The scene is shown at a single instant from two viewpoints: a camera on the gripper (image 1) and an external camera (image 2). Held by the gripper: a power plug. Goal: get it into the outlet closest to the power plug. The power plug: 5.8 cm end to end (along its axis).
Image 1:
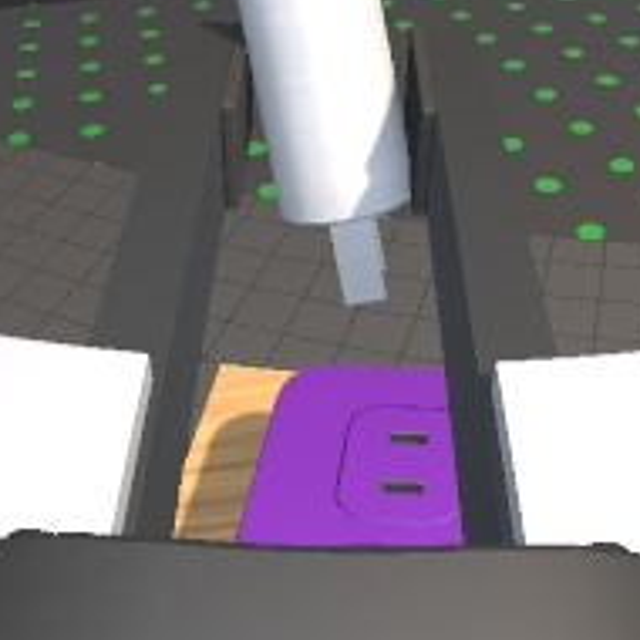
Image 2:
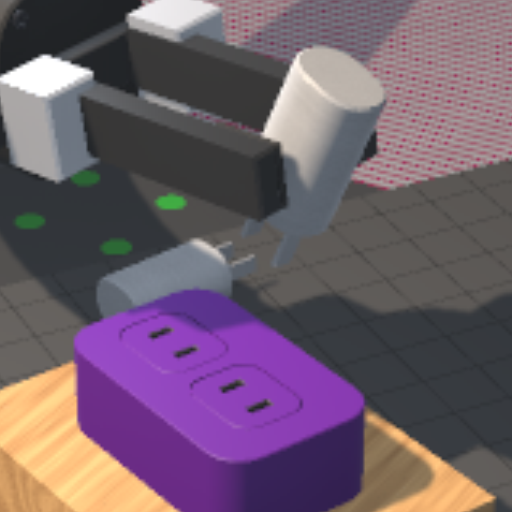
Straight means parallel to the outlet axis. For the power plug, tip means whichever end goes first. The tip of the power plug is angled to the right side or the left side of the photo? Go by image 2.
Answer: It is angled to the left side.
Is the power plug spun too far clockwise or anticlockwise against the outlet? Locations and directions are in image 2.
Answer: anticlockwise
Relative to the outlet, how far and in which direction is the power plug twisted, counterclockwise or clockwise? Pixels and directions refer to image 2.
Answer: It's twisted 8° counterclockwise.
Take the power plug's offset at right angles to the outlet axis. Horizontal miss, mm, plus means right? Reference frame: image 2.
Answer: 5 mm
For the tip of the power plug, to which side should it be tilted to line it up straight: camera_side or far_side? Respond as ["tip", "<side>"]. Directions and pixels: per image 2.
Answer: ["tip", "camera_side"]
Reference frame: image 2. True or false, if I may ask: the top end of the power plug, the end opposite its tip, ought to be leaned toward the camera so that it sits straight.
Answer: False
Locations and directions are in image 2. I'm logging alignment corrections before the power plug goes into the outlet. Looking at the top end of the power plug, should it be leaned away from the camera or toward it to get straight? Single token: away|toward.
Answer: away
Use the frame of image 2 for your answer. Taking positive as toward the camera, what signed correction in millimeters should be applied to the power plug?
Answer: +4 mm
